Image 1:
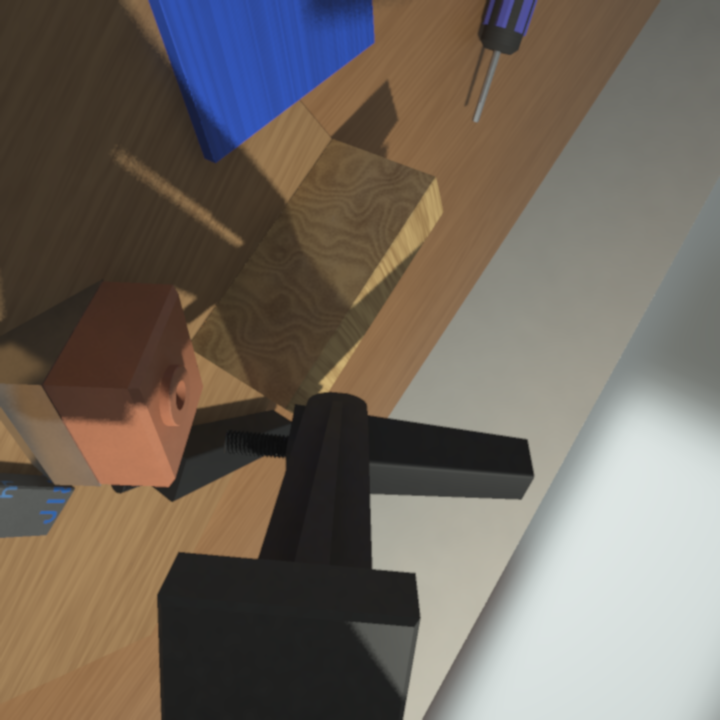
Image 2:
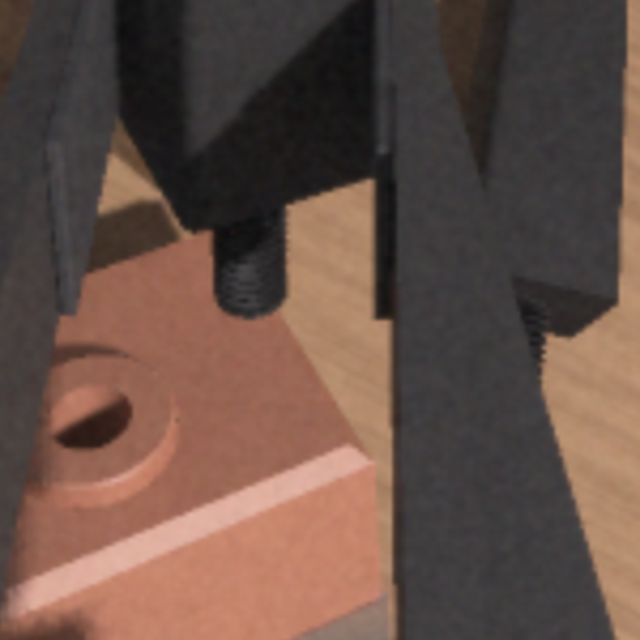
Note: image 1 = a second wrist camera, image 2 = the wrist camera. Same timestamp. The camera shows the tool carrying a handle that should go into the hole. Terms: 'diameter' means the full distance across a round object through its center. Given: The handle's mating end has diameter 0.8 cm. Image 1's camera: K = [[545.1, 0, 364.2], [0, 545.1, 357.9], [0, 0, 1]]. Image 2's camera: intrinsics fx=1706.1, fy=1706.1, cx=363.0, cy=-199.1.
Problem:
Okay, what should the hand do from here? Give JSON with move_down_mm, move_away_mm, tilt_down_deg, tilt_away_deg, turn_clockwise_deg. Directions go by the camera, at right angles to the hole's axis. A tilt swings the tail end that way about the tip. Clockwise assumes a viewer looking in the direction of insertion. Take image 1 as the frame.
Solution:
{"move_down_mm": -13.4, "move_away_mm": -12.6, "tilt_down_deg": -3, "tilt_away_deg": -1, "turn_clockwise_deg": 0}
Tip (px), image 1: [226, 441]
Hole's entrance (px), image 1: [180, 395]
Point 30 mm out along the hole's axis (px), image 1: [281, 399]
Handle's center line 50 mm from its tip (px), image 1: [382, 456]
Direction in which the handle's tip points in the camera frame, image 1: [-0.99, -0.10, -0.02]
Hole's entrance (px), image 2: [90, 417]
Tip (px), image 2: [250, 294]
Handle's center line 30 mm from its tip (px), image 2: [244, 63]
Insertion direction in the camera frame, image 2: [0.04, 0.88, 0.47]
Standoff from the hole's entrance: 1.2 cm
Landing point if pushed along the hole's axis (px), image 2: [258, 374]
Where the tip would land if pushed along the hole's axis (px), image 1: [189, 439]
